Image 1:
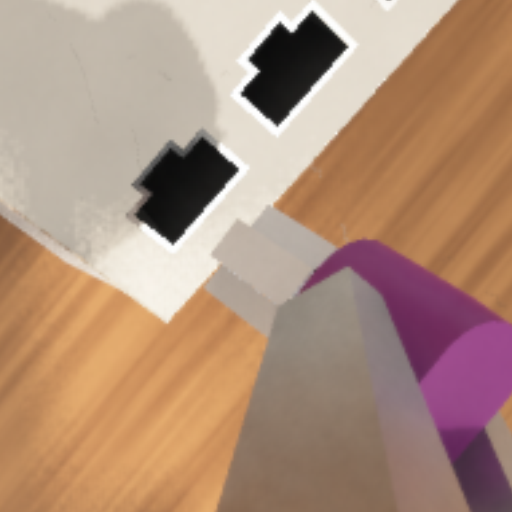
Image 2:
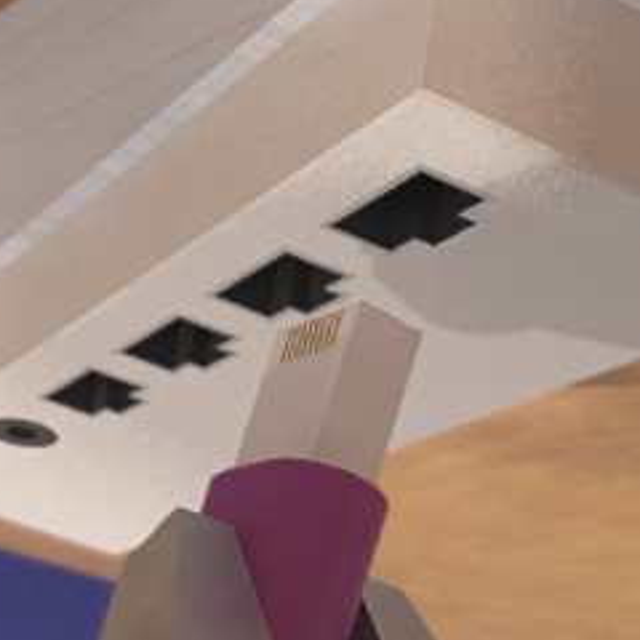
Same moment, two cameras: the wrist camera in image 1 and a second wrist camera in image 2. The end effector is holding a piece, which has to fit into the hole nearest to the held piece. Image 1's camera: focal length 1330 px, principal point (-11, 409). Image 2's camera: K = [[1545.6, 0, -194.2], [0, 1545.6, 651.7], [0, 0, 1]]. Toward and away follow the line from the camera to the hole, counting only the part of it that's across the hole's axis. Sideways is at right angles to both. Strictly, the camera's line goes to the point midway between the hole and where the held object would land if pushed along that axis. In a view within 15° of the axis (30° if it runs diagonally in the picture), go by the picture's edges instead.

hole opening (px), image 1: (187, 192)
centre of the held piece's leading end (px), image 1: (251, 259)
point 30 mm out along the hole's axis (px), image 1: (291, 306)
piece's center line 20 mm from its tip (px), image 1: (357, 334)
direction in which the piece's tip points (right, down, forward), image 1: [-0.38, -0.47, 0.80]
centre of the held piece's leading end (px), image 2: (349, 329)
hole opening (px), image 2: (404, 212)
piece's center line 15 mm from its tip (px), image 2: (298, 488)
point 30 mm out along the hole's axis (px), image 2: (361, 525)
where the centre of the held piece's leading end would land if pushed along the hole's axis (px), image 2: (368, 194)
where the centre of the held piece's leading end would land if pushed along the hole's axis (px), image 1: (209, 212)
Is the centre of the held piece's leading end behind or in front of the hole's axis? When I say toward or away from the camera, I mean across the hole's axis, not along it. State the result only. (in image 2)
in front
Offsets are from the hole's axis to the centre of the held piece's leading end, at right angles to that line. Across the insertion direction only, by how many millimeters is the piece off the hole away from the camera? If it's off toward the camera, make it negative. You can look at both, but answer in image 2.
-2.7 mm
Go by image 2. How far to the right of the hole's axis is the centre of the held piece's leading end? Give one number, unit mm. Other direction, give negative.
-3.3
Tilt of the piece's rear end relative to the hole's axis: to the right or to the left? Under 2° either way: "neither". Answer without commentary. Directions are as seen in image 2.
left
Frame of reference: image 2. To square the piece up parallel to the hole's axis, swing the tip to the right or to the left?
left
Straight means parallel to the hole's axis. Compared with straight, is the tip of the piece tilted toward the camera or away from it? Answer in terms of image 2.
The tip is tilted 3° toward the camera.
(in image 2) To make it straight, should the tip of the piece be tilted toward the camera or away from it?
The tip should be tilted 3° away from the camera.
